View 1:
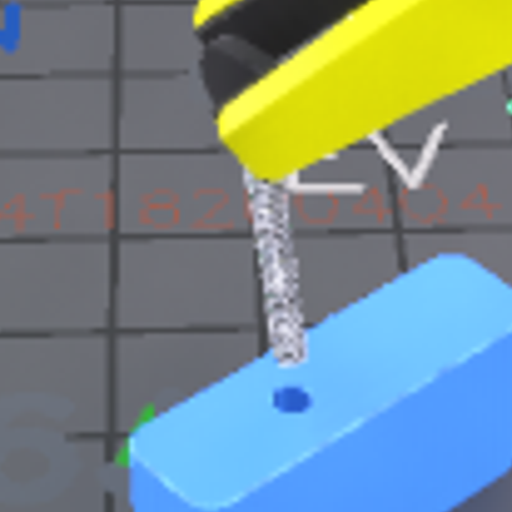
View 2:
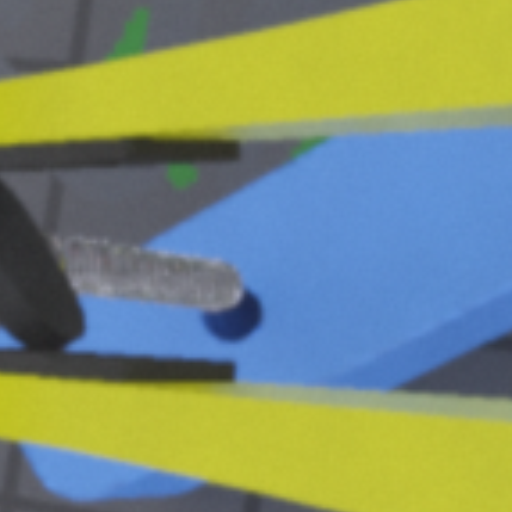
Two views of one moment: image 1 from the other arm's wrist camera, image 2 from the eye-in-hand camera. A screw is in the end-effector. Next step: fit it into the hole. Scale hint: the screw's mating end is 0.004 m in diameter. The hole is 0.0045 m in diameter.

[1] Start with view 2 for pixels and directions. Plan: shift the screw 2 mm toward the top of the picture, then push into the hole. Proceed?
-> No. That move goes the wrong way. Swing the screw's rear end 7° right, pivoting on its tip. Shift the screw 2 mm toward the bottom of the picture. Then guide it straight in.
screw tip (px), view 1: (291, 356)
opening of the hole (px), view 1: (292, 399)
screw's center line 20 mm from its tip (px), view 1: (271, 222)
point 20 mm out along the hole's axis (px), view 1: (293, 265)
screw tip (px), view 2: (218, 285)
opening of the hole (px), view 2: (231, 313)
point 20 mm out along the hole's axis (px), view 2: (162, 300)
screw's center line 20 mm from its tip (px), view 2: (111, 271)
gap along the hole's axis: 5 mm
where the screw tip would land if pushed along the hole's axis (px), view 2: (234, 289)
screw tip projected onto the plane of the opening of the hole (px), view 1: (290, 387)
